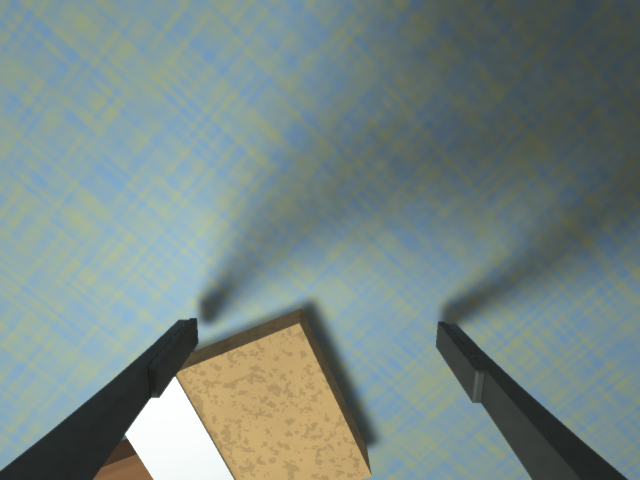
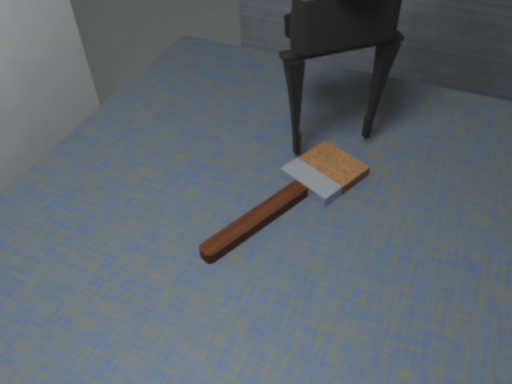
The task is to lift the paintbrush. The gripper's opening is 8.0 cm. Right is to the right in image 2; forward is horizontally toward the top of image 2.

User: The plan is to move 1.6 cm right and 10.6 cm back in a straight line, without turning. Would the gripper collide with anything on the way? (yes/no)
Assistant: yes
